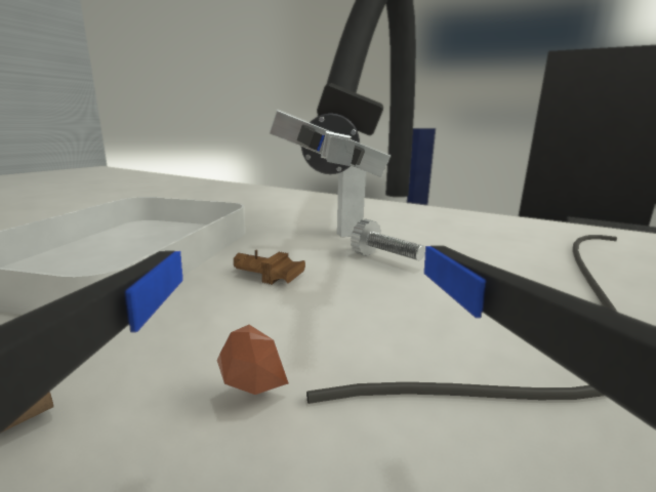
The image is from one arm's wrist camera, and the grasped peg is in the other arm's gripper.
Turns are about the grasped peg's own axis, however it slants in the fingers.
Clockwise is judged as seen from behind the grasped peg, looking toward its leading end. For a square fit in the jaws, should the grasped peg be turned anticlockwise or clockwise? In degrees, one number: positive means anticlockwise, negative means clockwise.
10
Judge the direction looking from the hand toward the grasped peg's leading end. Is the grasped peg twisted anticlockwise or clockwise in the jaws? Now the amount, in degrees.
10° clockwise
